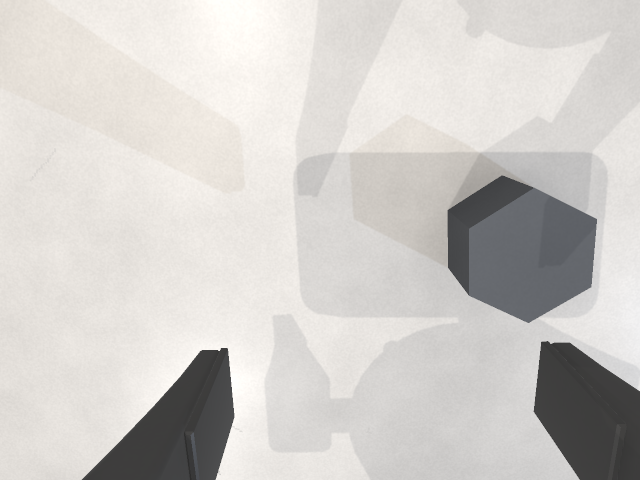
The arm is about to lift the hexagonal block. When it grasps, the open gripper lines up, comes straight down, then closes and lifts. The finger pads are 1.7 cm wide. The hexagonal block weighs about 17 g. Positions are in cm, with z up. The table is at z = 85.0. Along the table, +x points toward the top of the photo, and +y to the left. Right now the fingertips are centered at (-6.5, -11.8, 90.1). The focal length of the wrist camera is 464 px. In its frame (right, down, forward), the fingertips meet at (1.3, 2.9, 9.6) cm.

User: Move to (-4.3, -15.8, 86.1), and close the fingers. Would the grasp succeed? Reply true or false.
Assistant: true

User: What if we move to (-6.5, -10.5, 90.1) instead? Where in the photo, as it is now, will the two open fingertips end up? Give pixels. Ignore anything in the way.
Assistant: (168, 382) and (471, 376)

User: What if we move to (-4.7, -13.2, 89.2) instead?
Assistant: (300, 284) and (595, 277)

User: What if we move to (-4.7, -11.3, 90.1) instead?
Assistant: (202, 302) and (523, 295)

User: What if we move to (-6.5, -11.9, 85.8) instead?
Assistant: (263, 299) and (475, 294)

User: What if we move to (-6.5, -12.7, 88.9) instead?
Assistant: (279, 353) and (552, 347)
